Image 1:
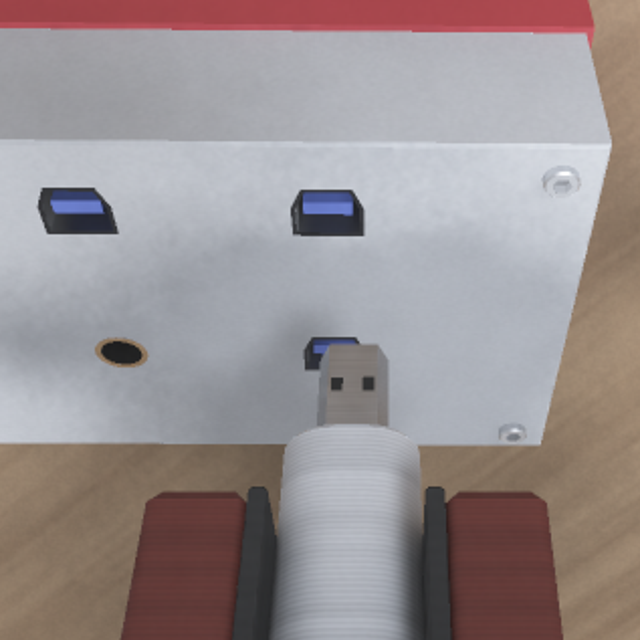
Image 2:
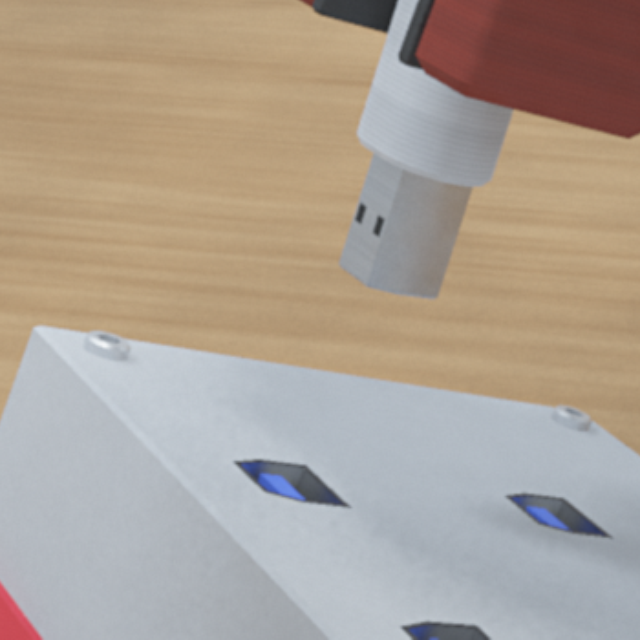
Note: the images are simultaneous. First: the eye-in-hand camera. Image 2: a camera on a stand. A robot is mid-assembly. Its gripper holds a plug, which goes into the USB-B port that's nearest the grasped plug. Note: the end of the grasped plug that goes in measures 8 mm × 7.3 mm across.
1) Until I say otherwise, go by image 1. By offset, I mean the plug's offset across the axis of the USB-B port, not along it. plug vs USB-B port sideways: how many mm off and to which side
4.2 mm, right

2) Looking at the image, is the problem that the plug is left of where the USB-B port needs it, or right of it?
It's right of it.

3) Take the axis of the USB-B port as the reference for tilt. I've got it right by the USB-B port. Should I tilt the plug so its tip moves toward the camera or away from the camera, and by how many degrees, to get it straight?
Tip toward the camera, 2.7°

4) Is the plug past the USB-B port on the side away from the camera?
Yes
